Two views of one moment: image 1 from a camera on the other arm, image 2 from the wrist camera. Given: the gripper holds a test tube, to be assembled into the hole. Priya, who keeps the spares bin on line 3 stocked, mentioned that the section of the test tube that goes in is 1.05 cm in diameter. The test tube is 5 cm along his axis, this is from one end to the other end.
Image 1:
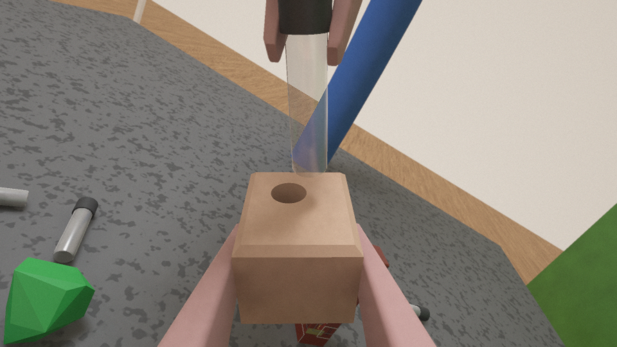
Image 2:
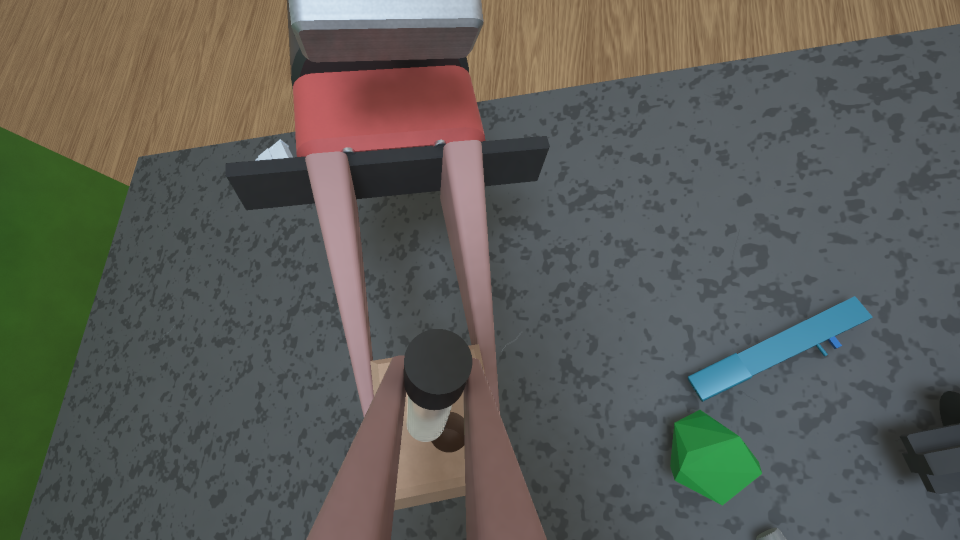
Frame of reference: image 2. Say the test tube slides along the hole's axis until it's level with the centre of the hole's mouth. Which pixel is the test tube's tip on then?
x=425, y=430
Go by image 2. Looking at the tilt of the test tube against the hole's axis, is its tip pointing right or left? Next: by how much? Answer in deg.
Left, 3 degrees
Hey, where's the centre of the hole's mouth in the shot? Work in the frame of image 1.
x=288, y=192
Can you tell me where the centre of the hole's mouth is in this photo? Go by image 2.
x=449, y=431
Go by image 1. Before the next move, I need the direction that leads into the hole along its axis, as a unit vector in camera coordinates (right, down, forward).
[-0.02, 0.85, 0.53]
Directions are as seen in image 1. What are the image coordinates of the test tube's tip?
x=309, y=169
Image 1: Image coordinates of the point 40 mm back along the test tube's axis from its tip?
x=305, y=24
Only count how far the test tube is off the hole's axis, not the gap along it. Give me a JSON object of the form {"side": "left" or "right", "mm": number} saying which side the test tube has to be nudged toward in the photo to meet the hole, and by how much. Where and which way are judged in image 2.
{"side": "right", "mm": 7}
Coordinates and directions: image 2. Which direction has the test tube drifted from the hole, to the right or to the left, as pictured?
It has drifted to the left.
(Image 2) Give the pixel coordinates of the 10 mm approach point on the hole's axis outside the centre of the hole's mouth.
x=450, y=423
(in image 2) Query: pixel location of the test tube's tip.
x=425, y=422
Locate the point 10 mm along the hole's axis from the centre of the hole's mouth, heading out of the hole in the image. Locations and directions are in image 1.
x=288, y=165
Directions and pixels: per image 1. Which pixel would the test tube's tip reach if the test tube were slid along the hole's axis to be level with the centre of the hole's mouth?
x=309, y=195
